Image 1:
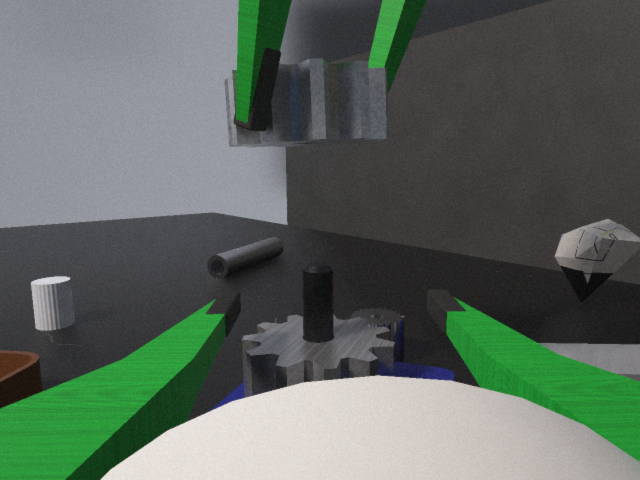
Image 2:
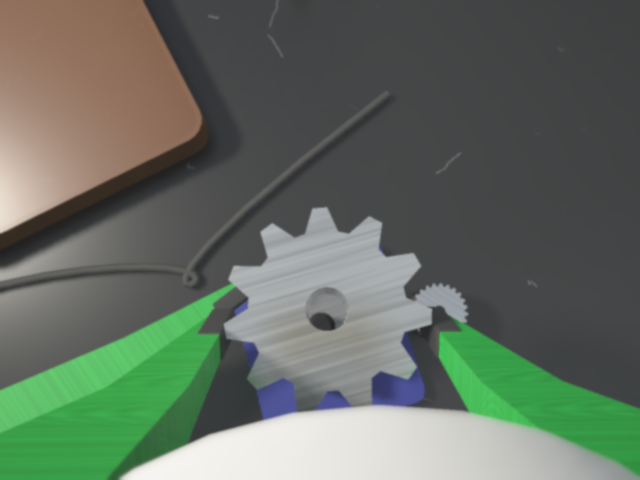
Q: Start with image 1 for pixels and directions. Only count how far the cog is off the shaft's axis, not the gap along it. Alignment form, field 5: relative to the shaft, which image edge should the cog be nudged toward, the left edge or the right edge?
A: Right edge

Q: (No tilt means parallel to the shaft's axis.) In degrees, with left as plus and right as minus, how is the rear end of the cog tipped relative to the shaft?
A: +2°

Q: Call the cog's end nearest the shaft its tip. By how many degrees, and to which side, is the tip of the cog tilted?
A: 2° to the right

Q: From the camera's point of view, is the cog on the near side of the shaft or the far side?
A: The far side.

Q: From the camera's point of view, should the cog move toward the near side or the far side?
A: Toward the near side.

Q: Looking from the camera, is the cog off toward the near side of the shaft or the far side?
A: Far side
